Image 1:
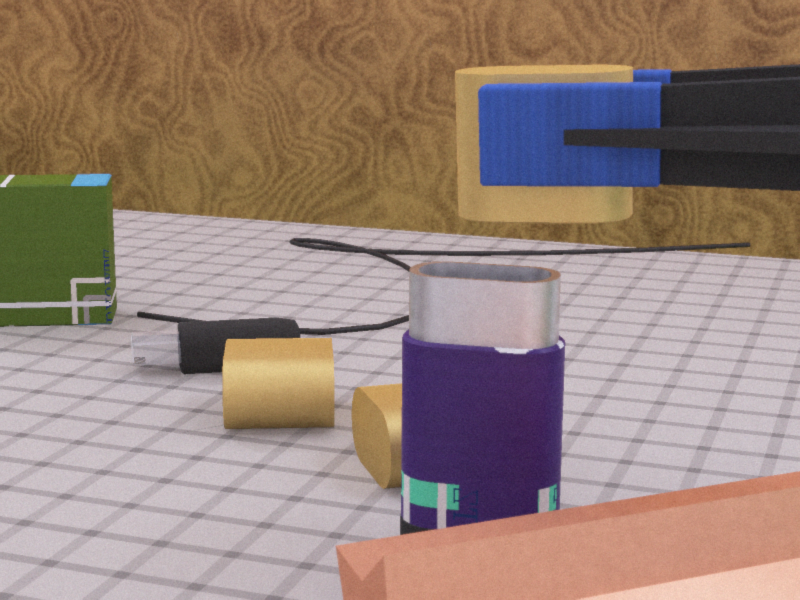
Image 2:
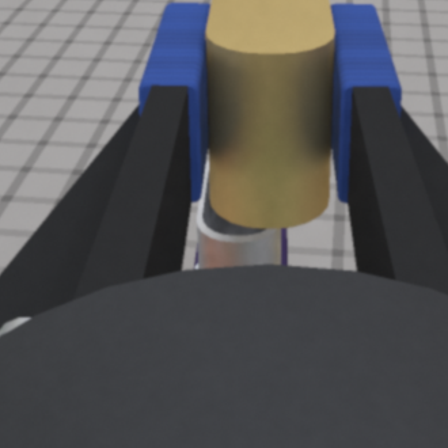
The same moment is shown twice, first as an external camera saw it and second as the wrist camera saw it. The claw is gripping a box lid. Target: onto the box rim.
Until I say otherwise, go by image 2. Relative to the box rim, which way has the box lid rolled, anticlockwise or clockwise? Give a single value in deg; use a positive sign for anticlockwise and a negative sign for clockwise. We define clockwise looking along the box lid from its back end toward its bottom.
1
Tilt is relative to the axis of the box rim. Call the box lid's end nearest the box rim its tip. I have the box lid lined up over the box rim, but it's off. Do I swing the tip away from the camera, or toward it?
Away from the camera.
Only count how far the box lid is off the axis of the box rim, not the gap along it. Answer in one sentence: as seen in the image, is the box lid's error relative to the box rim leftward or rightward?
Its error is rightward.
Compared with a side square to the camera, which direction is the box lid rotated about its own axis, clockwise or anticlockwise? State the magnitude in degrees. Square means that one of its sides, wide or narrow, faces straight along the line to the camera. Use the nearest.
0 deg
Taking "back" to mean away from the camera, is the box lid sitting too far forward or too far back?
too far forward
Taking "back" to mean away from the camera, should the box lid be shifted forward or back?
back
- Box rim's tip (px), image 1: [484, 271]
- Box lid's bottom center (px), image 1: [544, 214]
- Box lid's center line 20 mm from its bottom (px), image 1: [543, 121]
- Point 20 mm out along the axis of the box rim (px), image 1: [486, 179]
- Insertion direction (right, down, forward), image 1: [-0.01, 0.97, 0.24]
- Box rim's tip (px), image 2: [240, 192]
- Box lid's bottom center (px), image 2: [269, 172]
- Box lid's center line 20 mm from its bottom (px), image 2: [270, 71]
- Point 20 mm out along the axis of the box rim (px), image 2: [239, 103]
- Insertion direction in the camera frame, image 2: [0.00, 0.91, 0.40]
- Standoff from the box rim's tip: 12.0 mm
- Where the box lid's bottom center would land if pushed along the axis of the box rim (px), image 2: [269, 227]
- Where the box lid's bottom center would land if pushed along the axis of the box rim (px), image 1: [543, 269]
